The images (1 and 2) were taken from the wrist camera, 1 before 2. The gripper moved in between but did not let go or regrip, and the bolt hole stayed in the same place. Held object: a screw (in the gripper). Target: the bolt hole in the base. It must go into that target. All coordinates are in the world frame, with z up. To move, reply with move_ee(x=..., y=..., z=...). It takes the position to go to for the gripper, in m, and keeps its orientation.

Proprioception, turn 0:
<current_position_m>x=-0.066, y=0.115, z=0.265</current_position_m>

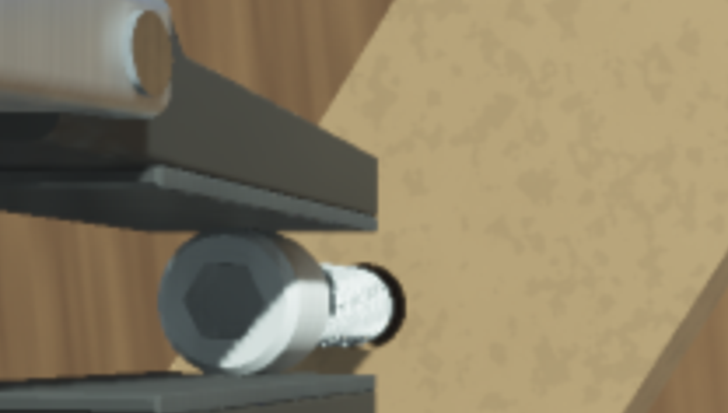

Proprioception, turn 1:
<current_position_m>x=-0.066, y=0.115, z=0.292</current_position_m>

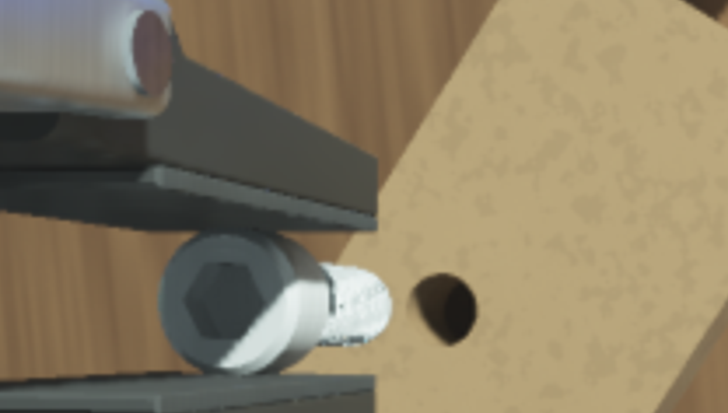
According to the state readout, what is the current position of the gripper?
x=-0.066, y=0.115, z=0.292

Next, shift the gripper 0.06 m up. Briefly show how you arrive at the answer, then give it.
Now at x=-0.066, y=0.115, z=0.292
Move by x=0.000, y=0.000, z=0.060
x: -0.066 + 0.000 = -0.066
y: 0.115 + 0.000 = 0.115
z: 0.292 + 0.060 = 0.352
=> move_ee(x=-0.066, y=0.115, z=0.352)
